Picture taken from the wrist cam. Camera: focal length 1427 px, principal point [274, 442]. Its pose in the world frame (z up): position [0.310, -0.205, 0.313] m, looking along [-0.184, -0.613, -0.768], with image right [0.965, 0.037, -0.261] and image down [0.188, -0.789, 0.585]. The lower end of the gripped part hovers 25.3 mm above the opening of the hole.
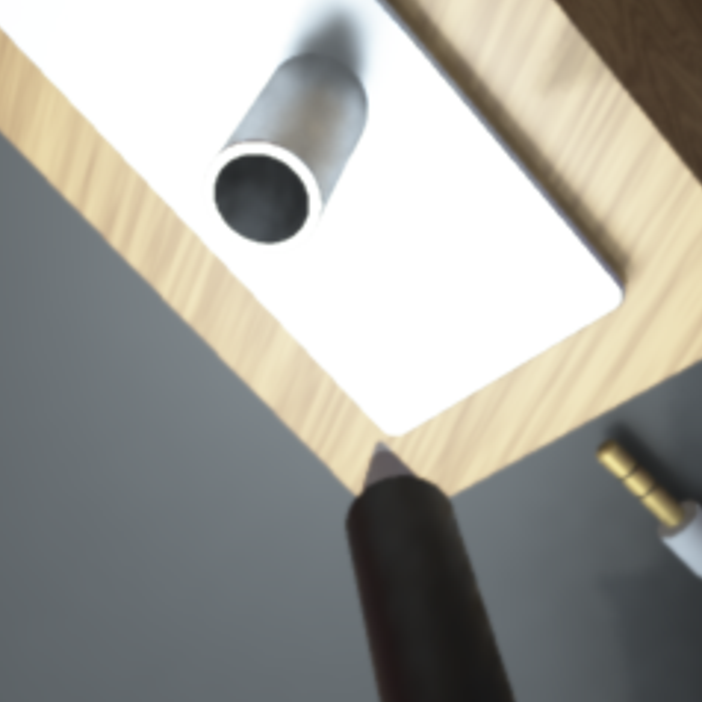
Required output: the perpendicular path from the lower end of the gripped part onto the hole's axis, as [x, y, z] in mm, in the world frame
[-23.9, 19.2, 0.0]

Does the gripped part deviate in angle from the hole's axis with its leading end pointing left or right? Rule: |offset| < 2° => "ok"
left

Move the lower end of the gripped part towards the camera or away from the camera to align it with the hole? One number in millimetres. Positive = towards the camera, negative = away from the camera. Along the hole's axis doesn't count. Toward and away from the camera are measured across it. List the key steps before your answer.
Leading end at [379, 445], hole at [261, 199]
Gap along the axis ≈ 25.3 mm
Pushed straight in, it lands at [415, 343]
Its miss has a component of 66.6 px away from the camera
Scale that way ≈ 5.95 px/mm
Offset = 66.6 / 5.95 = 11.2 mm
Final answer: 11.2

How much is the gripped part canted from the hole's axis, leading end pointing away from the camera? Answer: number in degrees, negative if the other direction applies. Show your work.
Leading end at [379, 445]
30 mm back along its center line: [413, 575]
If it were straight, that would be at [326, 597]
The difference has a component of 44.9 px towards the camera
At about 6.37 px/mm, that's 44.9 / 6.37 = 7.0 mm
Its rear end leans asin(7.0 / 30) = 13° that way, so its leading end points away from the camera
Final answer: 13

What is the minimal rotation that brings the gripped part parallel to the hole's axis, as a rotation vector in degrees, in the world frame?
[9, -18, 0]
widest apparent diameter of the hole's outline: 104 px
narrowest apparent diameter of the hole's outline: 89 px
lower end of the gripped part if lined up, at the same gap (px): [207, 290]
